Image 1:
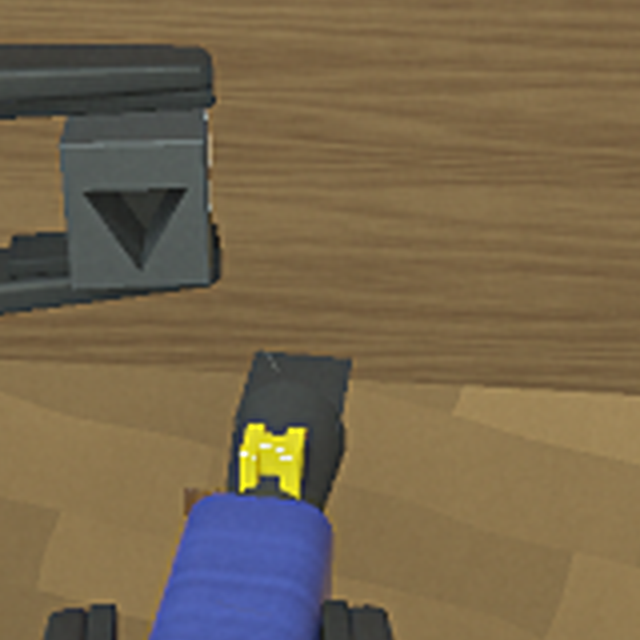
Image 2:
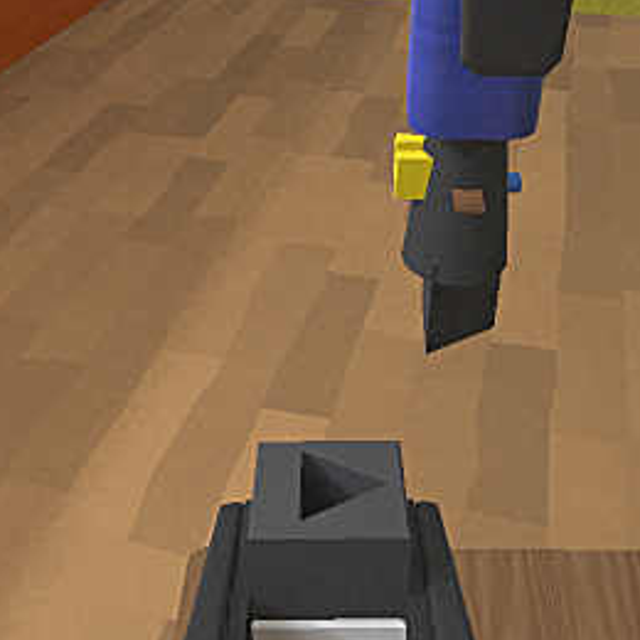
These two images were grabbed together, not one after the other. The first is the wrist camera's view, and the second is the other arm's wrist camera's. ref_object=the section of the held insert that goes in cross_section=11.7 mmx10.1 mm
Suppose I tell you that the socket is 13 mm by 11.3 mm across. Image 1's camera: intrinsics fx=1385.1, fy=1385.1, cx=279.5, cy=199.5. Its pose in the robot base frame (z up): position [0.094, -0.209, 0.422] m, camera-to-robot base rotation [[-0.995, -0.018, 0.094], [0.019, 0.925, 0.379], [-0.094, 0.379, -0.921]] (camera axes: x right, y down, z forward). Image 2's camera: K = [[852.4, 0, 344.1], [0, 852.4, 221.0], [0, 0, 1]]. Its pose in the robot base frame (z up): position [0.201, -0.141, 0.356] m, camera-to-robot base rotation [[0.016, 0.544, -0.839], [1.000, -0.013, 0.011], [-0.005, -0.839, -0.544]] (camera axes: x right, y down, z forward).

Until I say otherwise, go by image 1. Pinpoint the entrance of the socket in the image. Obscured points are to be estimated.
(136, 217)
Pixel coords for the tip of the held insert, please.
(303, 377)
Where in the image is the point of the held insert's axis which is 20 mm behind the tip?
(281, 471)
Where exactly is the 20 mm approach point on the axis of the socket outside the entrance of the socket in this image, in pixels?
(126, 291)
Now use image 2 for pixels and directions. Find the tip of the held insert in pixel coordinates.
(446, 327)
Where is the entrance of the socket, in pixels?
(329, 484)
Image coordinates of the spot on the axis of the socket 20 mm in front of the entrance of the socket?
(329, 353)
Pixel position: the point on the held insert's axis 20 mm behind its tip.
(458, 214)
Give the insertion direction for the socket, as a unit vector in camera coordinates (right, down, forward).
[-0.01, 0.90, 0.43]
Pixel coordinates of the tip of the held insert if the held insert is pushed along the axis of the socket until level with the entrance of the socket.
(442, 390)
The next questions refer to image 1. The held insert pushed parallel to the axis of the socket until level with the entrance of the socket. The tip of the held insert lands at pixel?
(298, 333)
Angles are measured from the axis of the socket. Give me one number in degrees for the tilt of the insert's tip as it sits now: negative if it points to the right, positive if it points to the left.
-10°
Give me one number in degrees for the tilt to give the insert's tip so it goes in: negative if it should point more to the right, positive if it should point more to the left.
+10°
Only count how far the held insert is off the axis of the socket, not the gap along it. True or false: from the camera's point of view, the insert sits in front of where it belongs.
False
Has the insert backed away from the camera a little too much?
Yes
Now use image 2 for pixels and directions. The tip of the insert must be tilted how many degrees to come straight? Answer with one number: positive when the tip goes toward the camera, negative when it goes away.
+10°
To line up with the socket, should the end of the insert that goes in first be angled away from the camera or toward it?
toward
